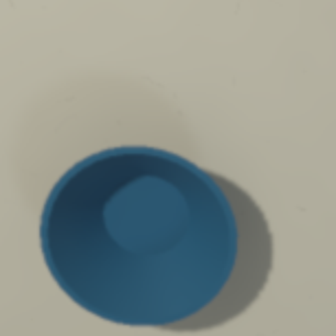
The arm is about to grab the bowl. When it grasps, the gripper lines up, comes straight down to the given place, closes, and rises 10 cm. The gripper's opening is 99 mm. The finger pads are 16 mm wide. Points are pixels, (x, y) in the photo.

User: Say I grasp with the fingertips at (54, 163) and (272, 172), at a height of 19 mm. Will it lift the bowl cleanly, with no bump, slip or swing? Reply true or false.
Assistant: false
